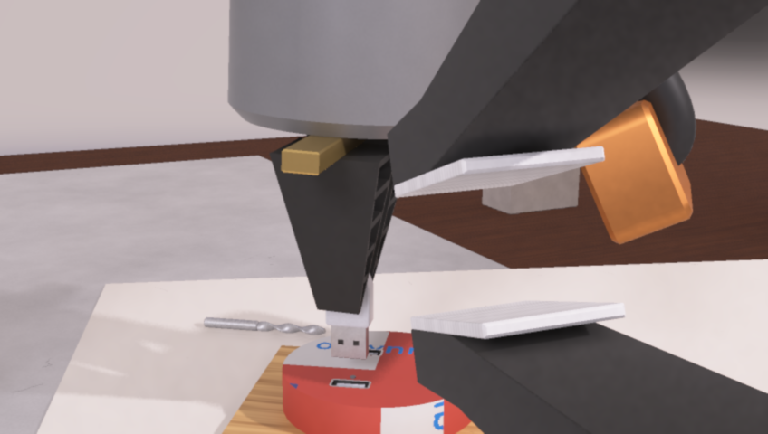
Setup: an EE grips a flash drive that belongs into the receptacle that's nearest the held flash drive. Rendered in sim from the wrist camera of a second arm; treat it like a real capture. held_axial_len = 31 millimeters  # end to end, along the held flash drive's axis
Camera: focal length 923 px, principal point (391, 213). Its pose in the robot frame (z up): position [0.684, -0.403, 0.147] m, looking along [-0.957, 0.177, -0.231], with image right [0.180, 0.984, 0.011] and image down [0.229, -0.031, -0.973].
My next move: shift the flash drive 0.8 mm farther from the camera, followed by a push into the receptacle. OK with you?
Not yet. That move goes the wrong way. Twist the flash drive 3 deg counterclockwise, as seen from its tail end. Move the flash drive 0.8 mm closer to the camera. Then guide it straight in.
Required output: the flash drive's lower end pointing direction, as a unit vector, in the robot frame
[-0.02, 0.01, -1.00]
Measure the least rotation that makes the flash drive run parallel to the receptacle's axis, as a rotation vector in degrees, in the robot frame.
[0, -1, 0]
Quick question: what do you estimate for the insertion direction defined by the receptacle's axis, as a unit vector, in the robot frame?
[0.00, 0.00, -1.00]
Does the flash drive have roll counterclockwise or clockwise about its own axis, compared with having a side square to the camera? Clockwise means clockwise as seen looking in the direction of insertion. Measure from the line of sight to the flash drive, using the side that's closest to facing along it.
clockwise
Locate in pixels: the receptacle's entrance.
(350, 383)
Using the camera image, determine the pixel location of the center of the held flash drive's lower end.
(349, 355)
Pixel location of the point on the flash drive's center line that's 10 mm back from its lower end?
(349, 328)
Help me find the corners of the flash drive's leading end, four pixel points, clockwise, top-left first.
(334, 351), (368, 354), (365, 359), (331, 357)
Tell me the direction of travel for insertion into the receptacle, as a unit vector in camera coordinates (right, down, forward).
[-0.01, 0.97, 0.23]
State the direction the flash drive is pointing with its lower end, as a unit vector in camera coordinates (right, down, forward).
[-0.01, 0.97, 0.25]
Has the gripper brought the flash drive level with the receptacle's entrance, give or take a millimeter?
no
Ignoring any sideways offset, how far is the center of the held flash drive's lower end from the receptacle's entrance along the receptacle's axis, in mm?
9.8 mm
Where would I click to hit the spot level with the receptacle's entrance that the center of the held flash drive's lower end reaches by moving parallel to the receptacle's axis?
(349, 382)
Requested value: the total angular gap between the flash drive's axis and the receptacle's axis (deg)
1
